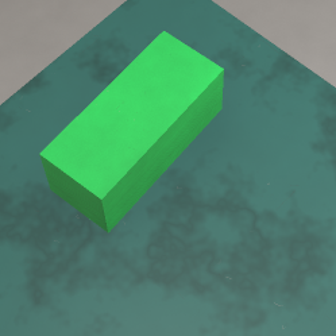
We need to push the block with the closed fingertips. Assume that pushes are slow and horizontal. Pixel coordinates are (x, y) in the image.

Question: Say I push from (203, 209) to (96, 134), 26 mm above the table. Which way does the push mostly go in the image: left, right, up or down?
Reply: left

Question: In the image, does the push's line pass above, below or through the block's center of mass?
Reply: Below it

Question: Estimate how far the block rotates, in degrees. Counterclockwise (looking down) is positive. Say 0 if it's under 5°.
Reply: -45
